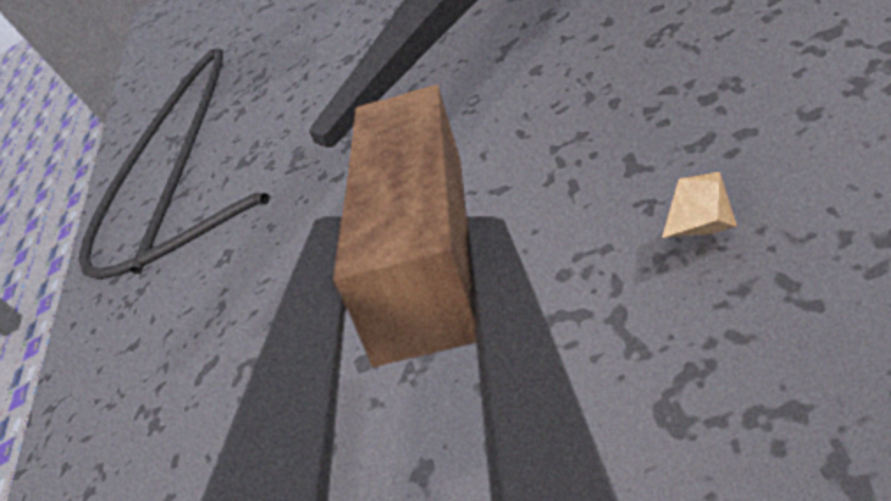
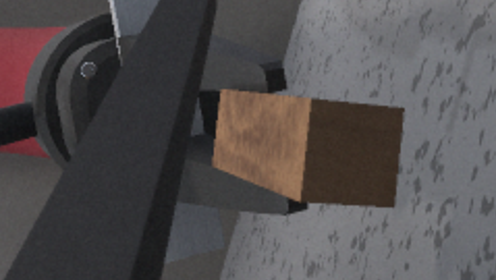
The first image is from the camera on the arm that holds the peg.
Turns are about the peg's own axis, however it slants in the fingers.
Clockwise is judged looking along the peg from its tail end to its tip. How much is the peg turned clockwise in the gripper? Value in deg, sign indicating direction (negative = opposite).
-17

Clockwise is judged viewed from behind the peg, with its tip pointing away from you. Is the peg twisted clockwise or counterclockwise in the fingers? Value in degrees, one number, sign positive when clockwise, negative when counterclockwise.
-17

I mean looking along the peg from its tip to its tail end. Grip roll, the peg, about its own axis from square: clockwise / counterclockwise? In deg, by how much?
17 deg clockwise

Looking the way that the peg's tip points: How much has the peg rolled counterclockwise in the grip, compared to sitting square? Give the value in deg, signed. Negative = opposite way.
17

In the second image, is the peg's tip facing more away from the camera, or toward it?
Toward
